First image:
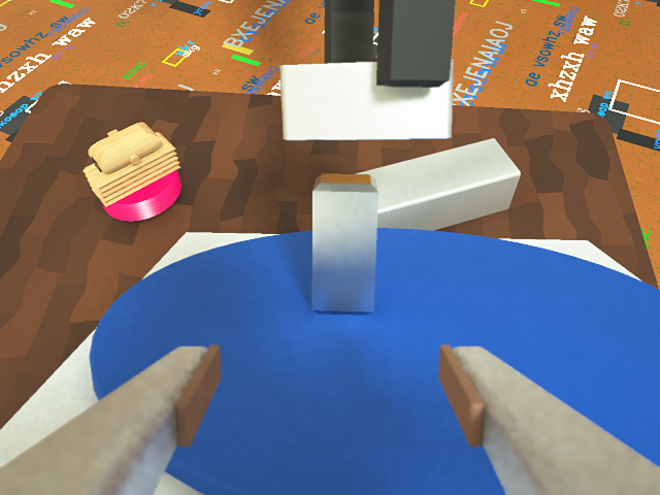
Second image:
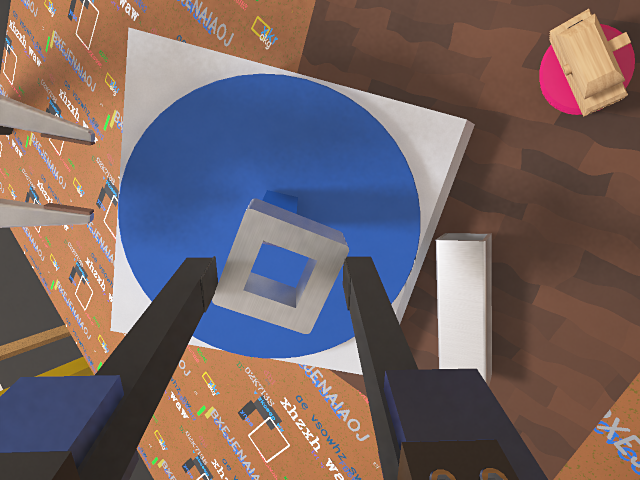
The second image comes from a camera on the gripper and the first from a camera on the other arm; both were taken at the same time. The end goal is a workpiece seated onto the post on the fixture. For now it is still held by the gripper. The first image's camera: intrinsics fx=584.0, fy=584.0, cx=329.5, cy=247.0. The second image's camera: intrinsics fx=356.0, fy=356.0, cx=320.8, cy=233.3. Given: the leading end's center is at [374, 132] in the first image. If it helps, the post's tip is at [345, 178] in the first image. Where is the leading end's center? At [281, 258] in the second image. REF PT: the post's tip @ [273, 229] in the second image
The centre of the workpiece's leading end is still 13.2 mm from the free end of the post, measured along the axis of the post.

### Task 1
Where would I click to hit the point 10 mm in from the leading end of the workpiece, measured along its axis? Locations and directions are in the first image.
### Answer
[374, 98]
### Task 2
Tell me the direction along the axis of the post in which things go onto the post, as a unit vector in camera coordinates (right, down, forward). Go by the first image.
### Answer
[-0.01, 0.95, 0.30]
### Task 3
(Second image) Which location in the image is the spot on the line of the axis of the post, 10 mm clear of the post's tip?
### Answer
[271, 236]
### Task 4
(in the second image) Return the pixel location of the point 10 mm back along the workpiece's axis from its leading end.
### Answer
[280, 266]
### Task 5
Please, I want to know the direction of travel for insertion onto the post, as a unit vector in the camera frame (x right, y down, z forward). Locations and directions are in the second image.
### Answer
[-0.04, -0.34, 0.94]
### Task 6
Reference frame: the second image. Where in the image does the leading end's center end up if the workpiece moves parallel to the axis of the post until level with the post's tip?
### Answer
[283, 247]
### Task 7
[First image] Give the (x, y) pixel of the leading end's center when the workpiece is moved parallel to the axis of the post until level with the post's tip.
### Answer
[372, 175]
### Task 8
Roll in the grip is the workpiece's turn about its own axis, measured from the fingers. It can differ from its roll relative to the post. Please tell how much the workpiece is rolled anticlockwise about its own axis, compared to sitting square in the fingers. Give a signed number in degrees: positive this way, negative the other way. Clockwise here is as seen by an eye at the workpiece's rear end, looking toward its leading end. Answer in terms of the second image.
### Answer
-23
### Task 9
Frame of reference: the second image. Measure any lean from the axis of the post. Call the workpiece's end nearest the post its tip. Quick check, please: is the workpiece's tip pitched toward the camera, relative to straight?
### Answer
No
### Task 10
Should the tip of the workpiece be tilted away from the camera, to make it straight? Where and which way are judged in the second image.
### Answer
No
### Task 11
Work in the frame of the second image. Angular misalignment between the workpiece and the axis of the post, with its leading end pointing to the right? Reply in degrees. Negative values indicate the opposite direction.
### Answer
-1
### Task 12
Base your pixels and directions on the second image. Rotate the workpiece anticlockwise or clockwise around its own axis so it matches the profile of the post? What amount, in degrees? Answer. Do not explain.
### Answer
9° anticlockwise
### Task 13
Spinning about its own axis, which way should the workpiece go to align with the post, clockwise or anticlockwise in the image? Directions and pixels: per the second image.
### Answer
It should go anticlockwise.
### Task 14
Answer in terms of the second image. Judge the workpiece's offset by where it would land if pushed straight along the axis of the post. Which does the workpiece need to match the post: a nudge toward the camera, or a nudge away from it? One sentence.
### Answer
It needs a nudge toward the camera.
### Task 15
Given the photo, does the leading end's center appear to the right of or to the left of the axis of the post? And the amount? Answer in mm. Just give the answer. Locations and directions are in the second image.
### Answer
6.6 mm right
